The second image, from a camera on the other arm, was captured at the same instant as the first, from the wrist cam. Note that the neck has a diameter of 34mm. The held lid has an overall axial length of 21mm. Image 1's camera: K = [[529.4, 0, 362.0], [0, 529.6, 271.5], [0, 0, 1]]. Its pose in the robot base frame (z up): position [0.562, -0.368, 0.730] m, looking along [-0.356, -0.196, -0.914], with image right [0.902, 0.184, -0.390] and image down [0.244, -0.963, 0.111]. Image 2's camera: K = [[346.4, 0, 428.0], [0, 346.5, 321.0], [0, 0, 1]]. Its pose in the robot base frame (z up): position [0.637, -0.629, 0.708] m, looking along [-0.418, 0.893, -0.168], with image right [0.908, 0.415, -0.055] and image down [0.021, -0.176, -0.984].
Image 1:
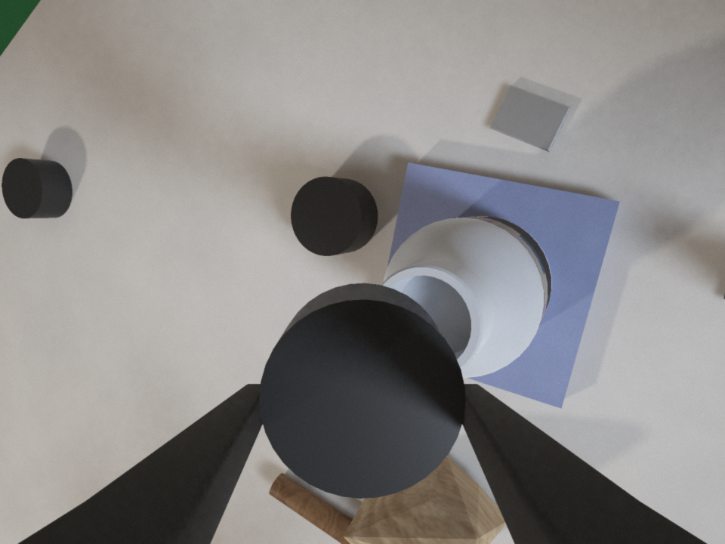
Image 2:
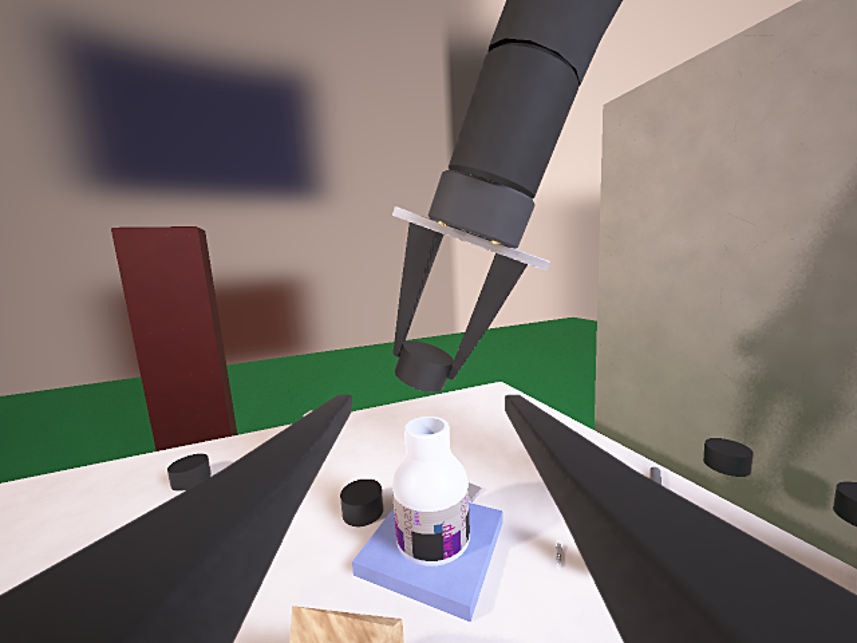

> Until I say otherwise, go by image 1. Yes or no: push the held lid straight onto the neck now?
No. Tilt the held lid's tail end 23.0 degrees to the left, pivoting on its leading end. Move the held lid 0.28 cm to the right and 0.24 cm toward the top of the picture. Then push it straight on.
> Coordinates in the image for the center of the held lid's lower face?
[362, 366]
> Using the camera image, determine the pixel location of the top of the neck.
[423, 323]
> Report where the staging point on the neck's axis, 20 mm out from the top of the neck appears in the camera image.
[400, 338]
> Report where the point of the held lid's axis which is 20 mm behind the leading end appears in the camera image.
[362, 398]
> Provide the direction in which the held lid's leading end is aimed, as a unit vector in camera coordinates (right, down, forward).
[0.00, -0.12, 0.99]
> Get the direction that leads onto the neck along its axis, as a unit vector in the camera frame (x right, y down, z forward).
[0.39, -0.11, 0.91]
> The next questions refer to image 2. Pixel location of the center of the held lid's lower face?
[419, 378]
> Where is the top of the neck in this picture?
[426, 425]
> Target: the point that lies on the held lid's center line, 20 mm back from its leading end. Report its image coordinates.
[428, 354]
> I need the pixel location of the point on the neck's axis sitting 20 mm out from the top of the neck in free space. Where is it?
[425, 401]
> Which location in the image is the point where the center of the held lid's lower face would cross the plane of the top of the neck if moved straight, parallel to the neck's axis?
[422, 427]
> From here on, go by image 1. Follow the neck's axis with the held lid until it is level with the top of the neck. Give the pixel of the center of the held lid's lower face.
[414, 330]
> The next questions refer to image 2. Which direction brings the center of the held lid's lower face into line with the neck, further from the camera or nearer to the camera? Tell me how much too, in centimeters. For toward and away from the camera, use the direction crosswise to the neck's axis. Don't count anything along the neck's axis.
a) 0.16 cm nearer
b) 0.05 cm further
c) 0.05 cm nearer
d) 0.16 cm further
d
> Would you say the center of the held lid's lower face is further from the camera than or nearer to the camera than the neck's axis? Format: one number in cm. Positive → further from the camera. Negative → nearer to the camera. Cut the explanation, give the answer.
-0.16
